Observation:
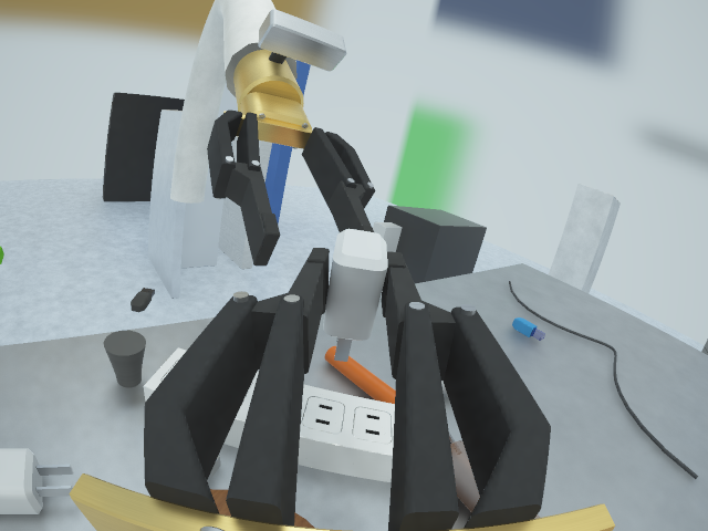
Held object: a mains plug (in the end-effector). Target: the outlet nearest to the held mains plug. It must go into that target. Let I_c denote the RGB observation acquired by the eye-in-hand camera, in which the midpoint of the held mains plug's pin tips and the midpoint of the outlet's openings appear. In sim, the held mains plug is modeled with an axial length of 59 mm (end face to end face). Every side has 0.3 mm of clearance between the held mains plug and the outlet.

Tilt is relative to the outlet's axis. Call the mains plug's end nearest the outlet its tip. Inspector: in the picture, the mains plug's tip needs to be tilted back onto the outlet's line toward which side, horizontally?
Left

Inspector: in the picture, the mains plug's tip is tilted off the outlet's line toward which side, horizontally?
Right

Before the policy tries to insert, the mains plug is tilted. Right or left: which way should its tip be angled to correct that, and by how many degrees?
Left, 2 degrees

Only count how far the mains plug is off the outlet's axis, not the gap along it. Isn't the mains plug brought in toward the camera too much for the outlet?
Yes

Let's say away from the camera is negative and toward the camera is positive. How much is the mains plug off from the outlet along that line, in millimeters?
+3 mm

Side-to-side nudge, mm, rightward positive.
-1 mm

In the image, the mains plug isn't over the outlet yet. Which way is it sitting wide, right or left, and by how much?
Right, 1 mm

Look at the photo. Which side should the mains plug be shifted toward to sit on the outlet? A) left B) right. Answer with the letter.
A

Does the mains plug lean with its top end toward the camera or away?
toward

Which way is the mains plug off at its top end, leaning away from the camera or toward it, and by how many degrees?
Toward the camera, 12°
